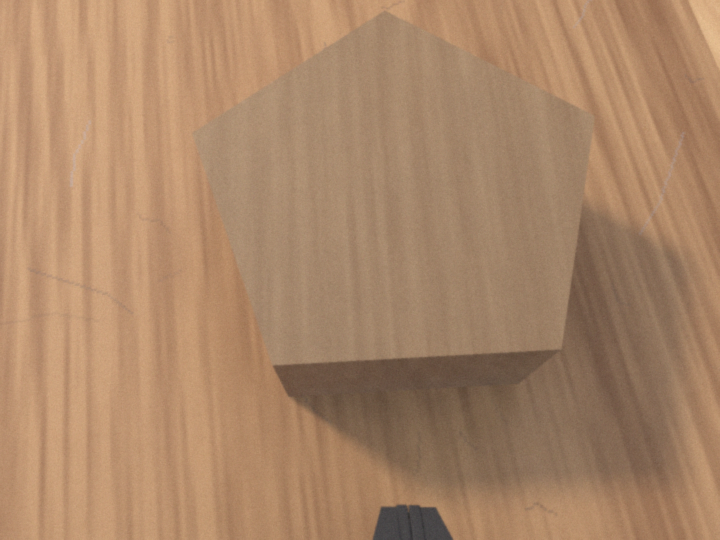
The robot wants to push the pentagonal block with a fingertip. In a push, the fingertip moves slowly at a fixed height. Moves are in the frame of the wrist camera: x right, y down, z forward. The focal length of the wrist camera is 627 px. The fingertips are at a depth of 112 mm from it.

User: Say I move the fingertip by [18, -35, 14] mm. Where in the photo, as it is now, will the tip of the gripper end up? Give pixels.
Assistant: [488, 325]

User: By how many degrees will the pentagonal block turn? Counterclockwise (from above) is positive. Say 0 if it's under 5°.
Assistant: 15

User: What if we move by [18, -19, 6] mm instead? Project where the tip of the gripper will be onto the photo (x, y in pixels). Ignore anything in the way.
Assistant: [502, 415]

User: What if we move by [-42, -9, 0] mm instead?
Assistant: [172, 478]

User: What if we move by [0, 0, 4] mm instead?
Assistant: [405, 522]
